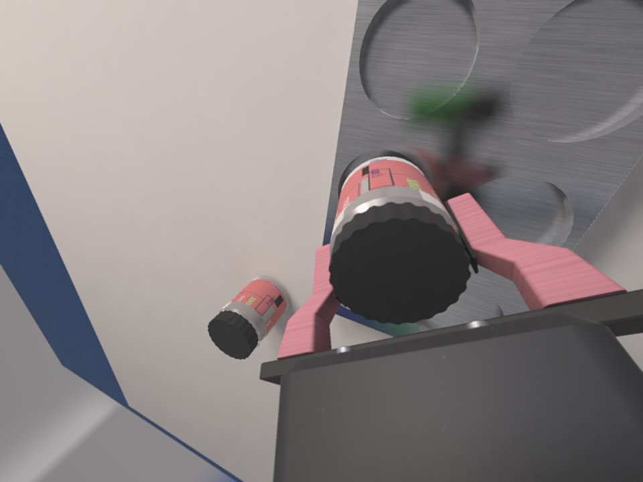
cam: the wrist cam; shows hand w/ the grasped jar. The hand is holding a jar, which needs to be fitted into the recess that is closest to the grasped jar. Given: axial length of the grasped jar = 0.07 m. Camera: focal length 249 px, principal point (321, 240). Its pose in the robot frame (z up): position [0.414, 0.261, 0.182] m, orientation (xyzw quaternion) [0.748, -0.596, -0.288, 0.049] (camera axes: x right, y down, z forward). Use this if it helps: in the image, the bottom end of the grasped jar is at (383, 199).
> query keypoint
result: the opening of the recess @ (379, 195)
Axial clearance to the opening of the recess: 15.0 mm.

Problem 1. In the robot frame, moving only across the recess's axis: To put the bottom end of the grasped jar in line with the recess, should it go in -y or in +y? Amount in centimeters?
0.43 cm +y

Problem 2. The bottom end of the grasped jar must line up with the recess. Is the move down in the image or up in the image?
Down

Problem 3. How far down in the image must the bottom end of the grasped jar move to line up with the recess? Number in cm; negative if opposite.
+0.23

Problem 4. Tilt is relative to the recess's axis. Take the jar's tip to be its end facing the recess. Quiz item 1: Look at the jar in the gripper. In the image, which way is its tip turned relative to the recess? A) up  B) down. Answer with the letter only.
A

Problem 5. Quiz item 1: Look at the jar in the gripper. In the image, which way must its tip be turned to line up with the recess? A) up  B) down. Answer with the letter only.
B

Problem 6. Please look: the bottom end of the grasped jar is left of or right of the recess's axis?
Right

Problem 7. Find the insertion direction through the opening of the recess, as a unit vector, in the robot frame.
[0.00, 0.00, -1.00]

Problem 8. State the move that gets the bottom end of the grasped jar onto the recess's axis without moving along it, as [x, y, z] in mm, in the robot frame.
[-2.9, 4.3, 0.0]

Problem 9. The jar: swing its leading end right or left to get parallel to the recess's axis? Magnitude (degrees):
13° right

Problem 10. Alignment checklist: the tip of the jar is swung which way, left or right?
left

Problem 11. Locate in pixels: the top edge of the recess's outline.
(384, 149)

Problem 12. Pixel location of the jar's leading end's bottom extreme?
(378, 233)

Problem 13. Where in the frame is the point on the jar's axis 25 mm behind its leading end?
(386, 219)

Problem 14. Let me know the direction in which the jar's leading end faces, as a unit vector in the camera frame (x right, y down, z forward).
[0.14, -0.53, 0.83]

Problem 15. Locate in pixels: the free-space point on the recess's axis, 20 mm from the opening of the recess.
(373, 205)

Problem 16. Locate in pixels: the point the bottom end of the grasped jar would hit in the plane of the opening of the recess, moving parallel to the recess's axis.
(387, 193)

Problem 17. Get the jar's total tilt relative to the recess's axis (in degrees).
15
